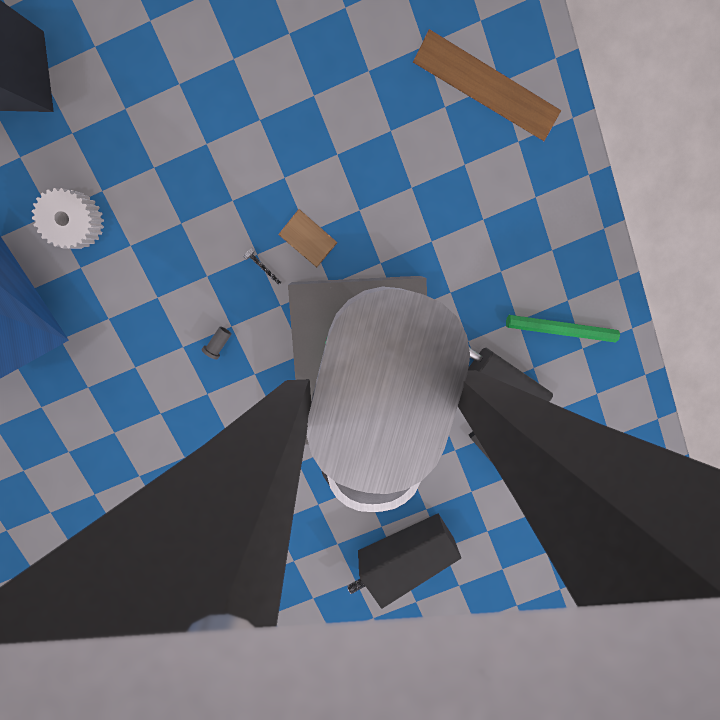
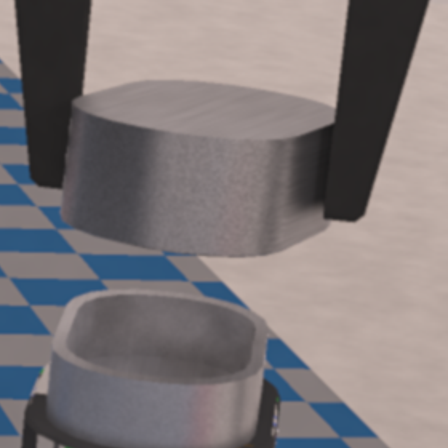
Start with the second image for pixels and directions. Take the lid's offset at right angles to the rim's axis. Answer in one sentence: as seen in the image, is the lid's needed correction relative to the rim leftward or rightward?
Its needed correction is leftward.
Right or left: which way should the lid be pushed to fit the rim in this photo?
It should be pushed to the left.
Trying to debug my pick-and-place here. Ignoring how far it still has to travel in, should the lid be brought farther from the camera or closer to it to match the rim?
Closer
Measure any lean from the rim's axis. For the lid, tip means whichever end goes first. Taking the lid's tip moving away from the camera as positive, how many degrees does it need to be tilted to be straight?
3°
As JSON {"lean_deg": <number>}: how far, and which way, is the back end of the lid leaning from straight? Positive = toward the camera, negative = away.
{"lean_deg": -3}
